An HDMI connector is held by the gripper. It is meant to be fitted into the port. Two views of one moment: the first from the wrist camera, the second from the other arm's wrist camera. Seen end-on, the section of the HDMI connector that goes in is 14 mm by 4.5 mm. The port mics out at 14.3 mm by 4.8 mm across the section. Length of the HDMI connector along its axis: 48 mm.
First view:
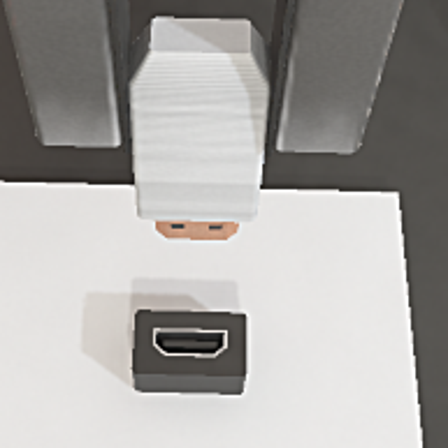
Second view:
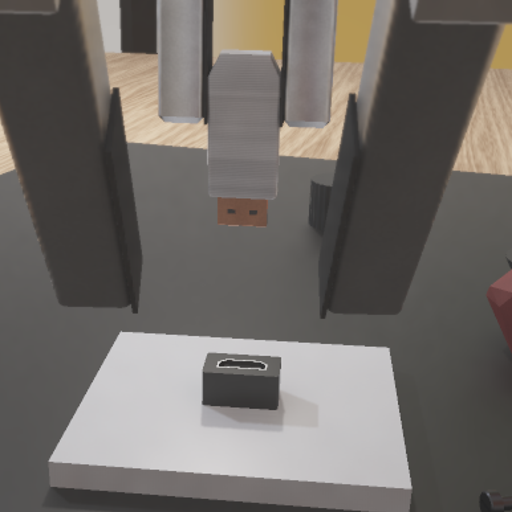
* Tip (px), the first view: (196, 229)
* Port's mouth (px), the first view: (190, 342)
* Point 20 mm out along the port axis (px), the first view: (190, 304)
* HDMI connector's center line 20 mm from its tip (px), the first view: (198, 159)
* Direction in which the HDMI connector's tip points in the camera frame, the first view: [-0.01, 0.59, 0.81]
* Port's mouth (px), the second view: (242, 364)
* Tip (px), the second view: (242, 223)
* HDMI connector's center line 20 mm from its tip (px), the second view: (243, 155)
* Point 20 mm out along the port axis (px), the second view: (243, 304)
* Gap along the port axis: 46 mm
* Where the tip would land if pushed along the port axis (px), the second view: (239, 367)
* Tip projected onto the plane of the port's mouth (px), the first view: (194, 331)
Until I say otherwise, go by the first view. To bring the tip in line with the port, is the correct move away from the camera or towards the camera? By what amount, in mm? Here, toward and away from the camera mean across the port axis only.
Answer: 3 mm towards
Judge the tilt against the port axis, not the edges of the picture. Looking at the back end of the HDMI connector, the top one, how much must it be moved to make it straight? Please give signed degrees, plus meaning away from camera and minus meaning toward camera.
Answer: -4.5°
